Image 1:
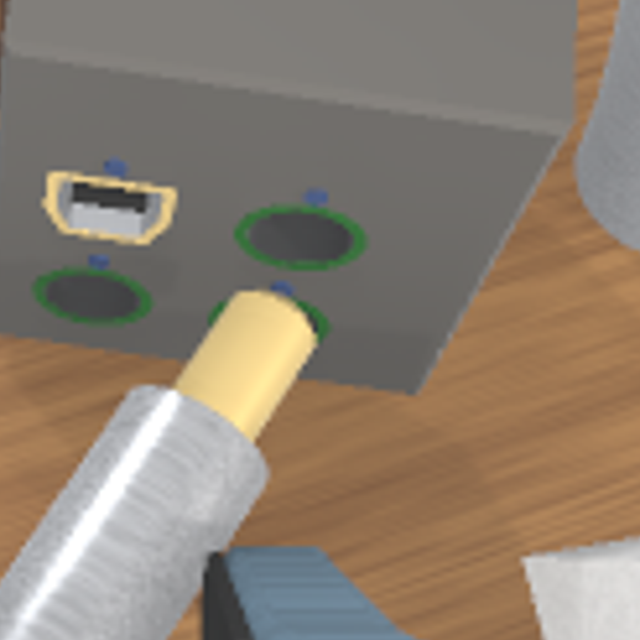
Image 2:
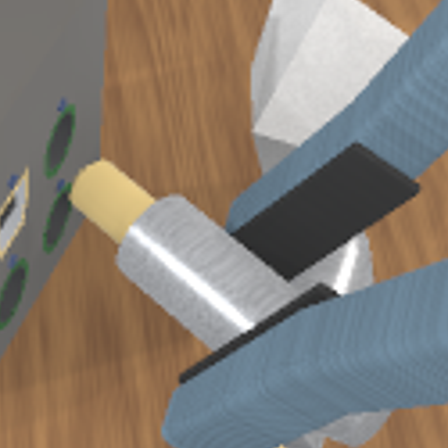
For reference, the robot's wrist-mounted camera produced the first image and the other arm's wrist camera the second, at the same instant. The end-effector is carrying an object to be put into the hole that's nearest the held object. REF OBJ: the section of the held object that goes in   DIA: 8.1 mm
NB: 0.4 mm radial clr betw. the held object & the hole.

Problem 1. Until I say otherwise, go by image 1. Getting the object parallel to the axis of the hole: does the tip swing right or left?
Left
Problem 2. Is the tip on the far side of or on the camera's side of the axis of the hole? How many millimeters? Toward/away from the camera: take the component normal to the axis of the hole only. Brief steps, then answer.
Image 1: tip at [280, 311], hole at [300, 238]
Image 2: tip at [85, 178], hole at [60, 141]
Let g be the gap along the axis, d the offset away from image 1's camera, and s the offset to the right in image 1
s ≈ -1.1 mm
In image 1 it looks 6.4 mm out along the axis: 0.87 g + 0.49 d = 6.4
In image 2 it looks 4.0 mm across the axis (down is positive): 0.58 d - 0.82 s = 4.0
Solving: g = 4.3 mm, d = 5.3 mm
Final answer: Far side, 5.3 mm
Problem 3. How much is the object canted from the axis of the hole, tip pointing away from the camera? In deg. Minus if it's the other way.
+3
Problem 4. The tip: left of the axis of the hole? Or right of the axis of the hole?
Left
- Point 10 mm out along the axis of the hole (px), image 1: [290, 345]
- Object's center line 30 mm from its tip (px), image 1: [94, 594]
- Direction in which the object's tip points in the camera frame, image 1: [0.53, -0.75, 0.38]
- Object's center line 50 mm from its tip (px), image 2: [340, 392]
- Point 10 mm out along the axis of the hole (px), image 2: [125, 162]
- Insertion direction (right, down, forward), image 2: [-0.90, -0.30, 0.31]
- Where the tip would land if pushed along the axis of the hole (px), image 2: [58, 169]
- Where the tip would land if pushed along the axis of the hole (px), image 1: [284, 267]
